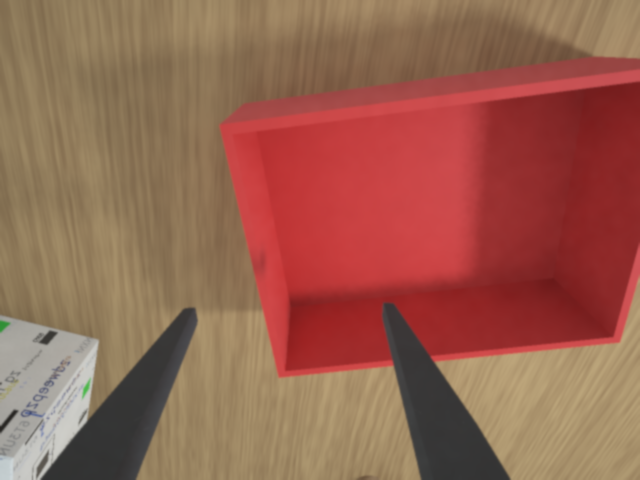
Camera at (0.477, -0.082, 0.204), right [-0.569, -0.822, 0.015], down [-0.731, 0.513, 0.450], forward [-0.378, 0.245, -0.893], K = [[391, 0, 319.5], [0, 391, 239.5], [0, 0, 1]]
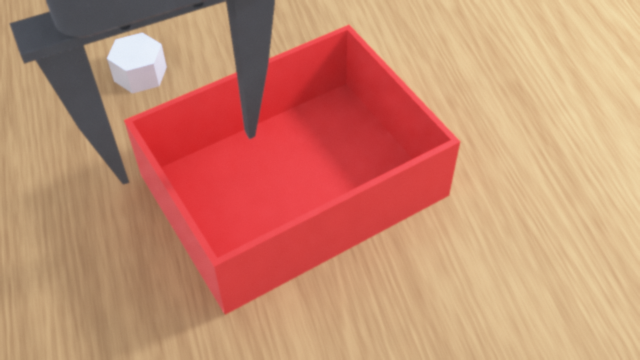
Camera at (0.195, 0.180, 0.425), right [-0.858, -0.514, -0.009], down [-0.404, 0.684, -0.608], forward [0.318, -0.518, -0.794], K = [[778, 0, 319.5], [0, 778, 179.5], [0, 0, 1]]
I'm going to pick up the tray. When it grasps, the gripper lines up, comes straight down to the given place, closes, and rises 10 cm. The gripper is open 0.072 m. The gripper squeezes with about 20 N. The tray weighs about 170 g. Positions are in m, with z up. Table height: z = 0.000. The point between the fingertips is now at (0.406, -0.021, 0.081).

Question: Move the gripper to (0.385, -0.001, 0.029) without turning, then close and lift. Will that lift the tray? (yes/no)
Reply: yes

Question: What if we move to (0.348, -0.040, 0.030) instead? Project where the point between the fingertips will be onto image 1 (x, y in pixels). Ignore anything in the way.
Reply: (387, 308)

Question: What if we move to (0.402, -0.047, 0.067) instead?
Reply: (350, 265)

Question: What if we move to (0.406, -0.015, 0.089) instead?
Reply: (277, 331)

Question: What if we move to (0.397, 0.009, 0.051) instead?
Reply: (254, 314)

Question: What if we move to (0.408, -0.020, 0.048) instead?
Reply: (290, 265)

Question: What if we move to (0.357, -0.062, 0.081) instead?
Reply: (442, 344)
